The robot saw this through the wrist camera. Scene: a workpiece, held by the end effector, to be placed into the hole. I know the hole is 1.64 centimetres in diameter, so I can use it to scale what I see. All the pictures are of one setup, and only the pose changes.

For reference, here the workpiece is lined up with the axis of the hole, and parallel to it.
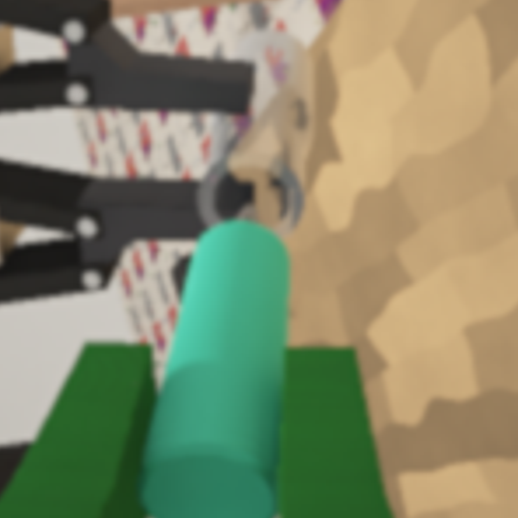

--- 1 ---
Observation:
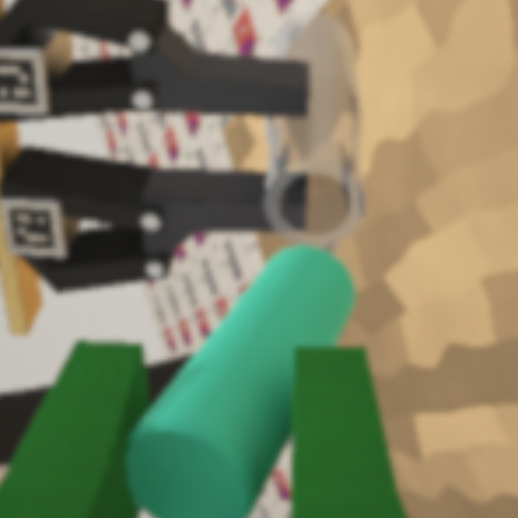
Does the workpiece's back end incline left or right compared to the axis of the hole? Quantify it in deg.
Left, 13°
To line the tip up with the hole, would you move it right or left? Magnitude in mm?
Left, 4.1 mm
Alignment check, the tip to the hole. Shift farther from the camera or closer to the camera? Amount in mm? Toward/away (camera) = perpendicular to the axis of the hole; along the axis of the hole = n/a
Farther, 0.1 mm
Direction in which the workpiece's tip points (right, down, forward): [0.24, -0.16, 0.96]

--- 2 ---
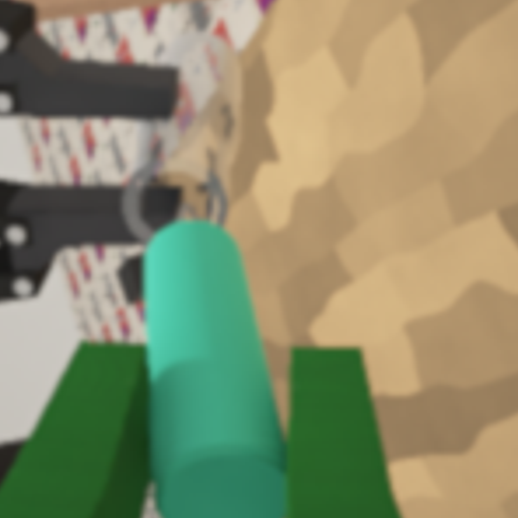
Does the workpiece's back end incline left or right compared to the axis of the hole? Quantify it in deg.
Right, 6°
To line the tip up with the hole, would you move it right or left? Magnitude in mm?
Left, 2.5 mm
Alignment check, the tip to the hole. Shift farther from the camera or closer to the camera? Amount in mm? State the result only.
Farther, 2.3 mm
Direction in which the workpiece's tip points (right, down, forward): [-0.17, -0.28, 0.95]

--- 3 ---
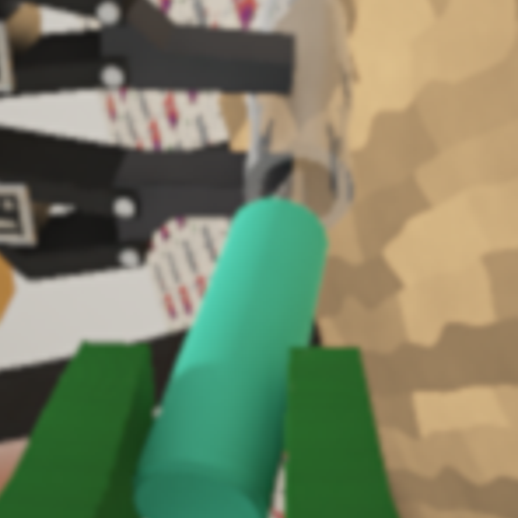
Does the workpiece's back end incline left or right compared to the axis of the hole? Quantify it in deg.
Left, 8°
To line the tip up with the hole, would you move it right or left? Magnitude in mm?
Right, 0.1 mm
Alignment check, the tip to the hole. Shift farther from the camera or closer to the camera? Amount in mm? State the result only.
Farther, 4.7 mm
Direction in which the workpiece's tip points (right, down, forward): [0.14, -0.39, 0.91]

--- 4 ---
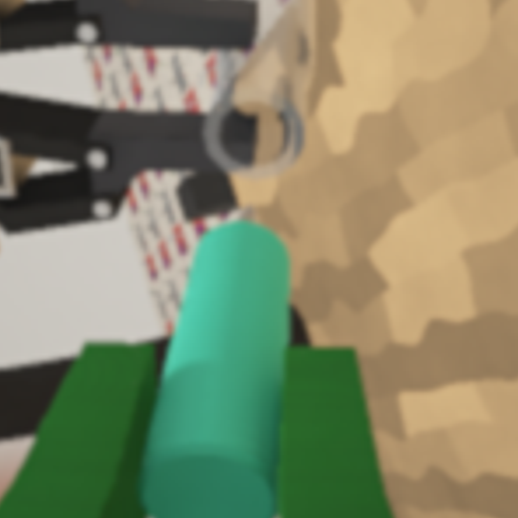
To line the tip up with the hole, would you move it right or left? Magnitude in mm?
Left, 1.2 mm
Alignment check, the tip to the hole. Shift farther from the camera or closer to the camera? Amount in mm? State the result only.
Closer, 8.2 mm
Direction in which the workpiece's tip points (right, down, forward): [0.00, -0.27, 0.96]

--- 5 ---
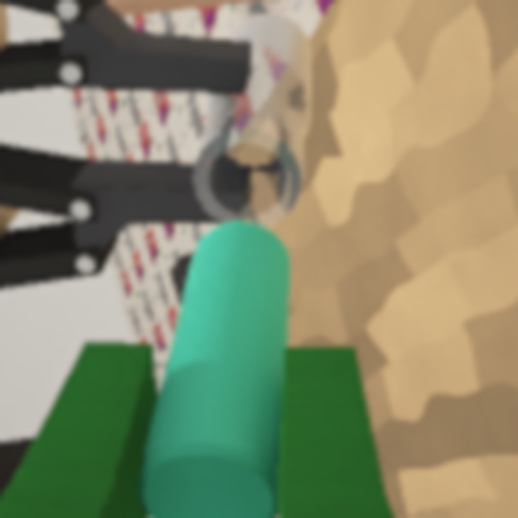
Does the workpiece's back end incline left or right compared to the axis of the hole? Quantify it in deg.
0°
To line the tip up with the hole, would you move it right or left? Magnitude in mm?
Left, 1.4 mm
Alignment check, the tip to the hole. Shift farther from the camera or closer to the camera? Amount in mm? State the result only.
Closer, 5.7 mm
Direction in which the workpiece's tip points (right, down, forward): [0.00, -0.27, 0.96]

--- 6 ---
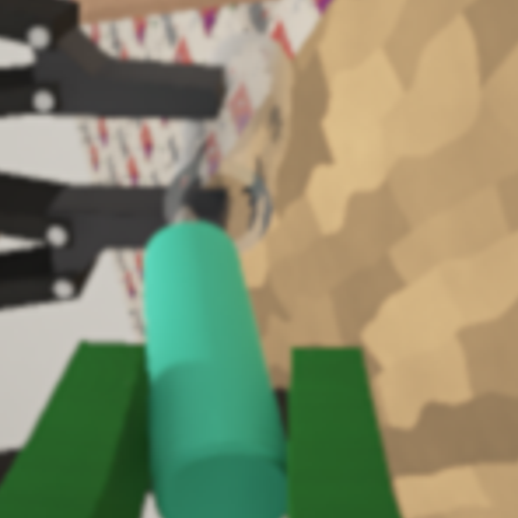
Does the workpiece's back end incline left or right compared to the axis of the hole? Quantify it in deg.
Right, 10°
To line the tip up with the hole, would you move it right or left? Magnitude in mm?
Right, 6.7 mm
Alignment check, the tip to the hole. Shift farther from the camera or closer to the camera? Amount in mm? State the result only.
Closer, 2.2 mm
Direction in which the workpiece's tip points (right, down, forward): [-0.18, -0.27, 0.95]

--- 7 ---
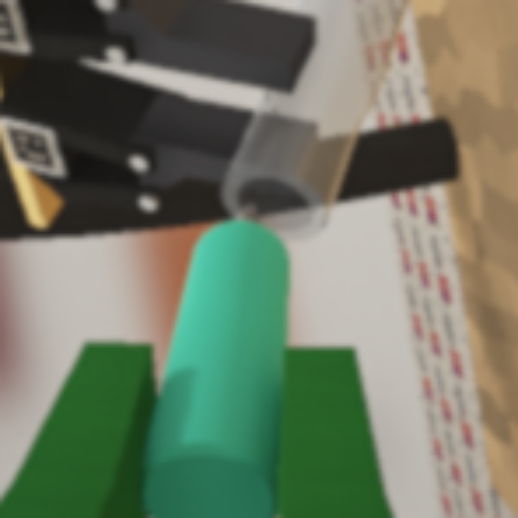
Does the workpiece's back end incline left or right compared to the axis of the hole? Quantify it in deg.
Right, 7°
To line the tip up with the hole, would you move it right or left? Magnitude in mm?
Right, 4.4 mm
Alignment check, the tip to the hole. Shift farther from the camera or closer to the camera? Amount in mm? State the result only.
Closer, 3.4 mm
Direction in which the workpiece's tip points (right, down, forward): [0.00, -0.27, 0.96]
